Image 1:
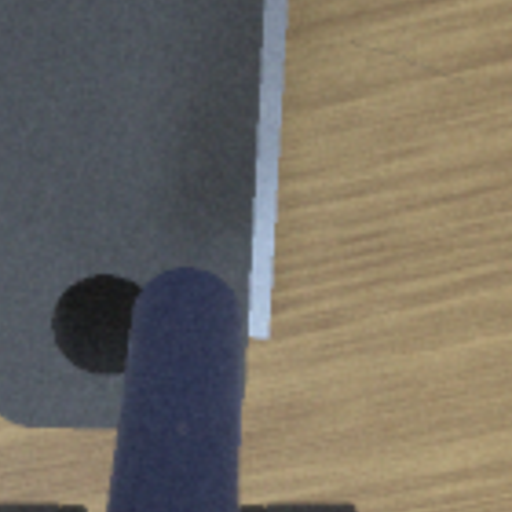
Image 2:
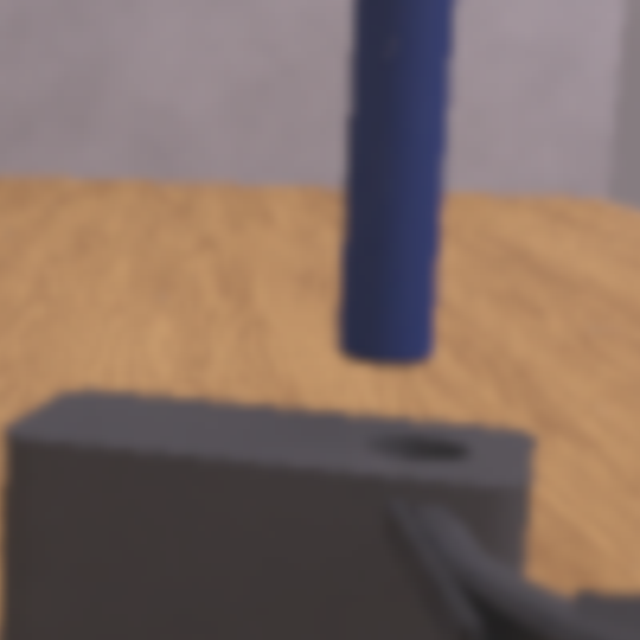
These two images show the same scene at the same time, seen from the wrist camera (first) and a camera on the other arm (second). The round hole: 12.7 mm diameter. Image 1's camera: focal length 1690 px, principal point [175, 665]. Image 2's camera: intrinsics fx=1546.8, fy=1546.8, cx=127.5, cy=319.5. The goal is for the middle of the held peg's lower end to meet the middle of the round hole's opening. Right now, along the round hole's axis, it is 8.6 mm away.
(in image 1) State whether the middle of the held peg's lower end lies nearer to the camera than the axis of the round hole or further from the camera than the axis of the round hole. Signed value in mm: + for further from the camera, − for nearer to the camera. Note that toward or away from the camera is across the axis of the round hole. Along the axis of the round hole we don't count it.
-5.6
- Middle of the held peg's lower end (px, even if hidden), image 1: [187, 315]
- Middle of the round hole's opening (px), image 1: [106, 326]
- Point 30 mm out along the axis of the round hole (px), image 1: [96, 451]
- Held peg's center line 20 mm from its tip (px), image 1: [181, 398]
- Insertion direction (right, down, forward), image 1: [0.00, -0.59, 0.81]
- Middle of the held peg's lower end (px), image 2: [383, 358]
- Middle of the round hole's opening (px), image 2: [416, 447]
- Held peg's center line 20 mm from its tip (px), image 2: [393, 196]
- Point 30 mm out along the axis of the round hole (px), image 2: [434, 191]
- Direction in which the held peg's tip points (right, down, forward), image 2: [-0.02, 0.98, 0.19]
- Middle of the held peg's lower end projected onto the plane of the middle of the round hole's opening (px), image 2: [379, 426]
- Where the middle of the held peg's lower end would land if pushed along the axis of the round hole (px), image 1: [187, 283]
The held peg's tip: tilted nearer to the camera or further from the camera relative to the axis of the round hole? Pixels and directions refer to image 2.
Further
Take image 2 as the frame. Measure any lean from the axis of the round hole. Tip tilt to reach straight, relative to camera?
2.1° toward the camera.
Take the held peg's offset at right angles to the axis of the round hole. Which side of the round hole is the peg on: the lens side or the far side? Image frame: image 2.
the far side
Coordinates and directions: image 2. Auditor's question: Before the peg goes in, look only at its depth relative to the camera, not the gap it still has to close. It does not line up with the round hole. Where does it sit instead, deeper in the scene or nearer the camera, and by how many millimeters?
Deeper in the scene, 9.7 mm
